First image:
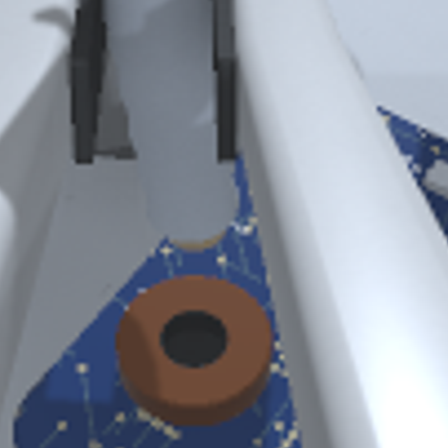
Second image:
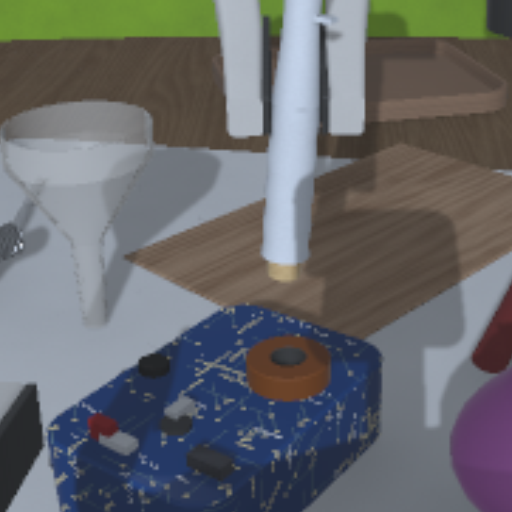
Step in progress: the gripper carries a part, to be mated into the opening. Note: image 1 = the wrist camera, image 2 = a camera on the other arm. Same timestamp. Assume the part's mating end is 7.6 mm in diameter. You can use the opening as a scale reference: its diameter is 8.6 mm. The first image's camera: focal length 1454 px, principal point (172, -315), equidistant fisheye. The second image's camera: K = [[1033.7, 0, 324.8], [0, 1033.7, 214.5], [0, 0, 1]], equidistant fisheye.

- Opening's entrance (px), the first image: (194, 338)
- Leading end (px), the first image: (196, 225)
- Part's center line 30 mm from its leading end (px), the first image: (169, 73)
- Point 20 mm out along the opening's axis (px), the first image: (192, 258)
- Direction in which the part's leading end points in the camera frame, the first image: [0.11, 0.80, 0.59]
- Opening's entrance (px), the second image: (288, 356)
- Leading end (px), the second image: (283, 274)
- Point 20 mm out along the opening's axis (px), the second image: (286, 282)
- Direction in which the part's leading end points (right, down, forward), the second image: [-0.08, 0.92, 0.37]
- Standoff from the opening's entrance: 23 mm
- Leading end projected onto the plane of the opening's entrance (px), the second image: (285, 362)
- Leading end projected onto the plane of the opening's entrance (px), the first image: (198, 322)
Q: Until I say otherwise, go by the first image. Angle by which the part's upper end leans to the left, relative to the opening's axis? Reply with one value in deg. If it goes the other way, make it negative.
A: +5
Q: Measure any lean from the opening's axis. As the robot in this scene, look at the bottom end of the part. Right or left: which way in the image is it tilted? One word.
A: right
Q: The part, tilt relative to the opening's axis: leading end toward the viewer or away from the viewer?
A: Away
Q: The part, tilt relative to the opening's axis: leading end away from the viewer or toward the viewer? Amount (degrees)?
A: Away, 2°
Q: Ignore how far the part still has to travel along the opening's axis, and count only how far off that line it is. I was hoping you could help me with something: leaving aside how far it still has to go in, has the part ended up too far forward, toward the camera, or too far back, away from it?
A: back
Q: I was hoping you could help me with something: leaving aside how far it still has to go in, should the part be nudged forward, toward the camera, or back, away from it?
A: forward
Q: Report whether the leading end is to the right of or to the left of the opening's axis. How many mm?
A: Right, 1 mm
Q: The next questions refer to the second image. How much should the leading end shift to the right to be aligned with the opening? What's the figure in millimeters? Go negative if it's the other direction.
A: +1
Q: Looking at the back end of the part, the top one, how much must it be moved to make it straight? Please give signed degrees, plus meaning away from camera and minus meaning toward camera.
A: -2°
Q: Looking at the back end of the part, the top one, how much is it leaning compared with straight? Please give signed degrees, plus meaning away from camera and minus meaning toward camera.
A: +2°
